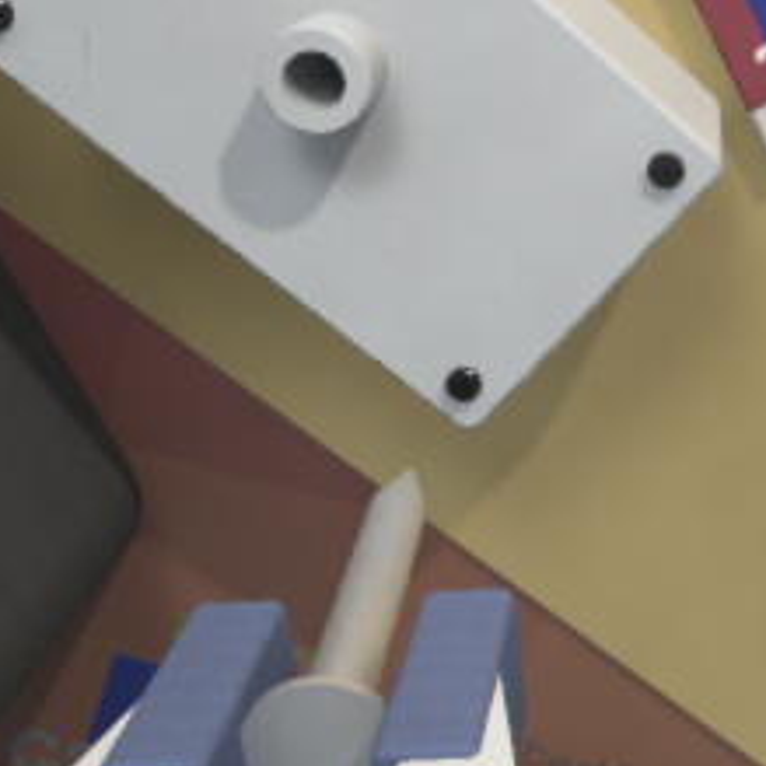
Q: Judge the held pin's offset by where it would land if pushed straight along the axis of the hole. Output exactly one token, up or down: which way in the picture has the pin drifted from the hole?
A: down
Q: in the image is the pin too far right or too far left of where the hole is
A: too far right
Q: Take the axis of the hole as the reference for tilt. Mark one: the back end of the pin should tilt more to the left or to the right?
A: left
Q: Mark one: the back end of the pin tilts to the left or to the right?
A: right
